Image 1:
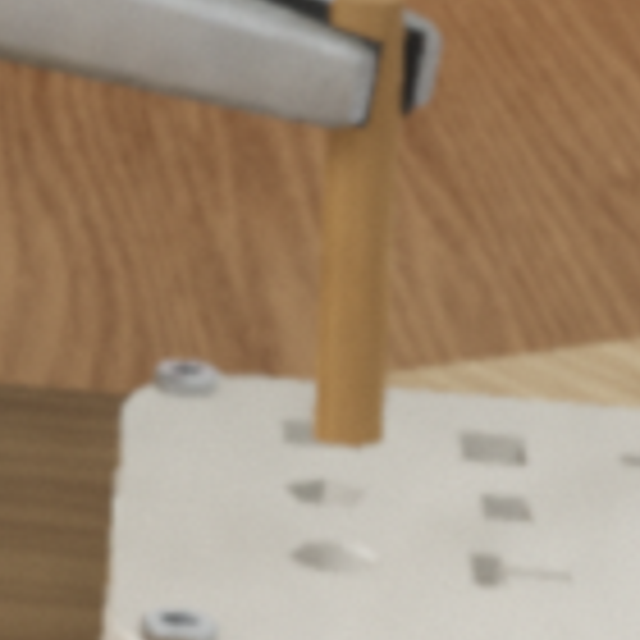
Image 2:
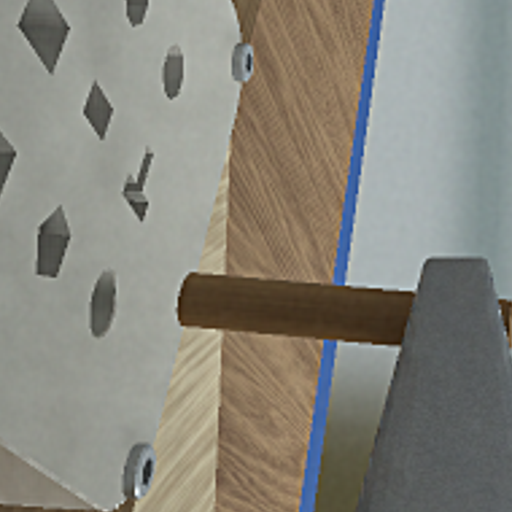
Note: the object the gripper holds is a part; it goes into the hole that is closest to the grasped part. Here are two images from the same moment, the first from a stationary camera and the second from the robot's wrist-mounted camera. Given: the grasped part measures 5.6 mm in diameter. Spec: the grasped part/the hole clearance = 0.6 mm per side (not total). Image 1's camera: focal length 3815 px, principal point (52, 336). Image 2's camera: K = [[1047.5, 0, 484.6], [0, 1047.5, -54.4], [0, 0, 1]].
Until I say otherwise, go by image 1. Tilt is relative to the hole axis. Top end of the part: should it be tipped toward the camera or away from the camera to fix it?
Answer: toward

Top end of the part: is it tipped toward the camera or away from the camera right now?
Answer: away

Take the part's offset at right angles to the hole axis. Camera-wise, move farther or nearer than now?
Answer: Nearer

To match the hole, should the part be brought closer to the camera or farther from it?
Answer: Closer

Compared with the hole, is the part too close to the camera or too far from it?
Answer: Too far

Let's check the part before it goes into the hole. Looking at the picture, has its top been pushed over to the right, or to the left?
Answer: Left

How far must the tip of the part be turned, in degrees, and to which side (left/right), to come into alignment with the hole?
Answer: 3 degrees, left

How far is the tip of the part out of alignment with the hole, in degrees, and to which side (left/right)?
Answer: 3 degrees, right
